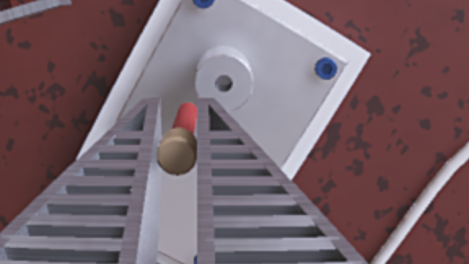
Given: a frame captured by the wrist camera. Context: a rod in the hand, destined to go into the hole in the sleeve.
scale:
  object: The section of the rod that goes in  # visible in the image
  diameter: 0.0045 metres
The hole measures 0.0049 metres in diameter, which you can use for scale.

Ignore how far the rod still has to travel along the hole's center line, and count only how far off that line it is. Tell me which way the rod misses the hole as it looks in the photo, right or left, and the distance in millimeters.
Left, 8 millimeters
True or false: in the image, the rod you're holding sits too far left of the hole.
True
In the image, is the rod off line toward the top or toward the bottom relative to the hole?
Toward the bottom
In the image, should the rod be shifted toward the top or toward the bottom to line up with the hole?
Toward the top
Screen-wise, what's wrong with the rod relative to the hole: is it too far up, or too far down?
It's too far down on the screen.
